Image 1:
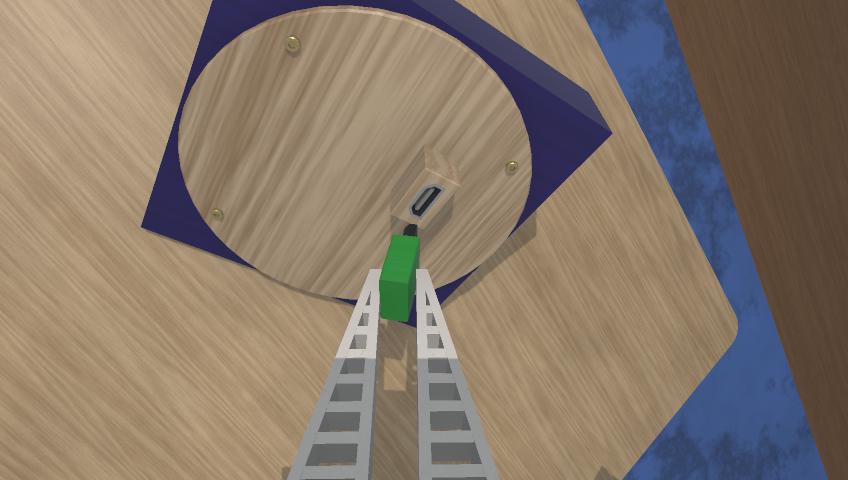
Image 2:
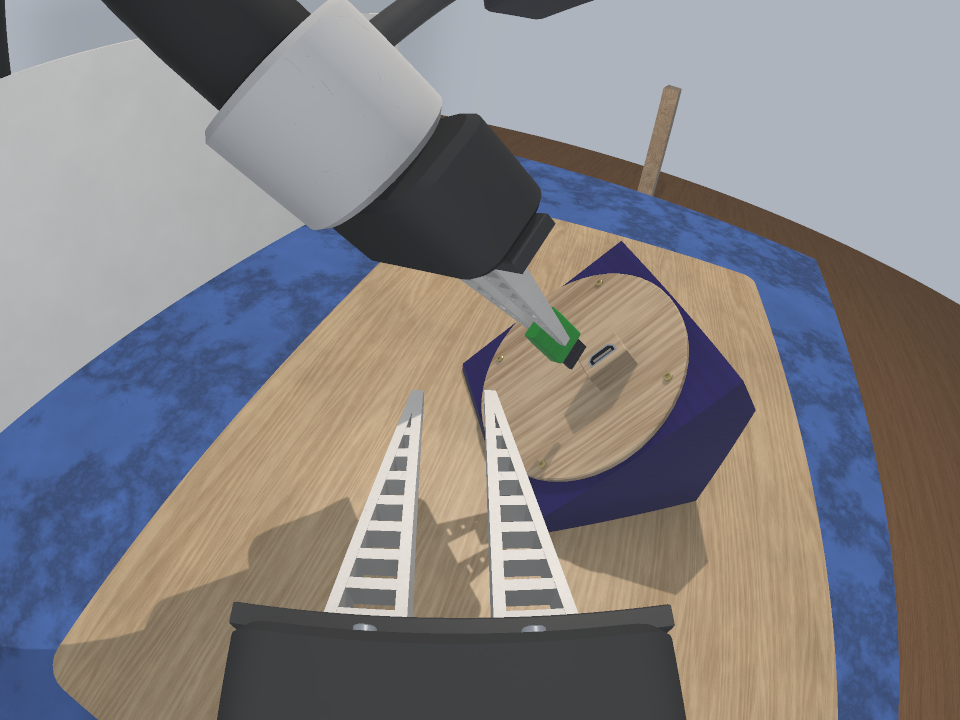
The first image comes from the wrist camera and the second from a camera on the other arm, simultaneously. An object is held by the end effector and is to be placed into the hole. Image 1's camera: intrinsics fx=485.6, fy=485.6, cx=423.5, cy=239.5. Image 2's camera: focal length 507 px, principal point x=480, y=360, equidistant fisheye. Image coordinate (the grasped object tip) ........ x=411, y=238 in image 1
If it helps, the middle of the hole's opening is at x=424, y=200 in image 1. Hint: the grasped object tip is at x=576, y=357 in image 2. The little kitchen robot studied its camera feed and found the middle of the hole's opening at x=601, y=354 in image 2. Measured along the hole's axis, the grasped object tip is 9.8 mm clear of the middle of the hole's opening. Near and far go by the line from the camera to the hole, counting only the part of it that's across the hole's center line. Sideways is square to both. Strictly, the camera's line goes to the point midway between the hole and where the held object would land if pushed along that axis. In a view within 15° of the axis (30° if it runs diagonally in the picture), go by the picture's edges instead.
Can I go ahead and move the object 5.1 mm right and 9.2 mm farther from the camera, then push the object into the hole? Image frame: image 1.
No. That move goes the wrong way. Tilt the object's back end 10° right and 2° farther from the camera, pivoting on its tip. Roll it 31° clockwise, as seen from its back end. Shift the object 5.1 mm right and 9.2 mm closer to the camera. Then push it straight in.

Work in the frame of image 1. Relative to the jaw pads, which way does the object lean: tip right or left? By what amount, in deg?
Right, 10°

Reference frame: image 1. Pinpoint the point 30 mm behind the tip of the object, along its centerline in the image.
x=394, y=300

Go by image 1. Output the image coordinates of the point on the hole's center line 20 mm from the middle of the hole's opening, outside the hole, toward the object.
x=425, y=238

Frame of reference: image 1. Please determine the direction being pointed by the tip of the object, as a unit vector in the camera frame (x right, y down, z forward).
[0.16, -0.64, 0.75]

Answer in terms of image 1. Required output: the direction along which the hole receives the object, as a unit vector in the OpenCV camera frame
[-0.02, -0.68, 0.73]

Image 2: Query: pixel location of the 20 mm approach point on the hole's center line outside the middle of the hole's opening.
x=583, y=333

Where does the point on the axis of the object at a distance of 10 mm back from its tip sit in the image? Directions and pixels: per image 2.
x=565, y=346

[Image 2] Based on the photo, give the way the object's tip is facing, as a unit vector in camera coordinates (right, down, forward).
[0.68, 0.56, 0.47]

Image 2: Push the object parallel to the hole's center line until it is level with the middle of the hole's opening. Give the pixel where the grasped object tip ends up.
x=585, y=367

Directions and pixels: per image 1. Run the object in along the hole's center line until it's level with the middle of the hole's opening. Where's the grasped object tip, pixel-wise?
x=411, y=220
